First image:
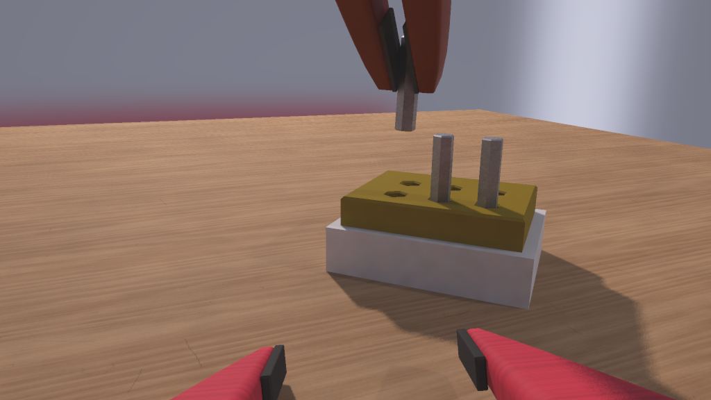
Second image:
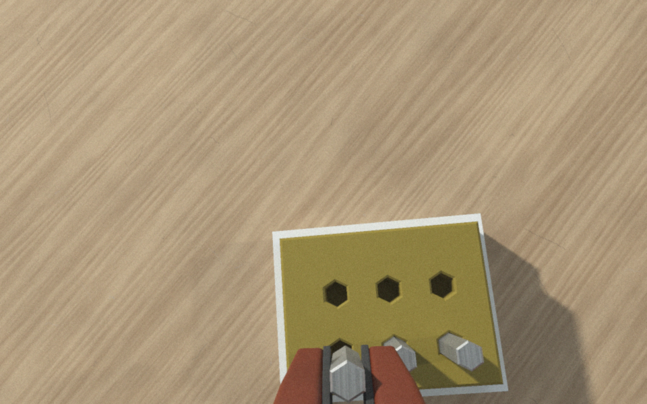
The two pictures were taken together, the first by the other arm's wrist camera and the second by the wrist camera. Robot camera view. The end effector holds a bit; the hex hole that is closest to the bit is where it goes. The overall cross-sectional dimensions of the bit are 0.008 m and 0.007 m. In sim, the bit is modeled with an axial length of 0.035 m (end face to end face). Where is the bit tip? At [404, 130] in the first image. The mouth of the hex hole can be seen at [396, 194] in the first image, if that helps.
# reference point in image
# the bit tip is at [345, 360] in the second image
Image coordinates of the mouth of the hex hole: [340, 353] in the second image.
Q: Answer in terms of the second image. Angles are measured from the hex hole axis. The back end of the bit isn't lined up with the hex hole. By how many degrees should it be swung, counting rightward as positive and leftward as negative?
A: -2.0°
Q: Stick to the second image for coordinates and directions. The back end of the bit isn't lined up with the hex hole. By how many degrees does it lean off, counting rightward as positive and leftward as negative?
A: +2.0°
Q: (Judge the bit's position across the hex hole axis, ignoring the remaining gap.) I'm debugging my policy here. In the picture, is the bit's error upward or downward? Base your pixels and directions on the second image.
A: Upward
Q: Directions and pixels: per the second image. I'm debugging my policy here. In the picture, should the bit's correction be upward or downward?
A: Downward
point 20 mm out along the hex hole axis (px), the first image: [397, 144]
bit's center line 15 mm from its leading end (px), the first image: [408, 90]
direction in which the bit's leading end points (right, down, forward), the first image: [-0.05, 0.96, 0.27]
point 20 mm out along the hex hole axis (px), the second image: [338, 362]
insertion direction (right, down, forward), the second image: [0.08, 0.21, 0.97]
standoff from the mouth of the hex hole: 25.6 mm
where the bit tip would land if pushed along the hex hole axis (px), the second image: [347, 349]
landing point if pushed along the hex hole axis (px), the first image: [402, 194]
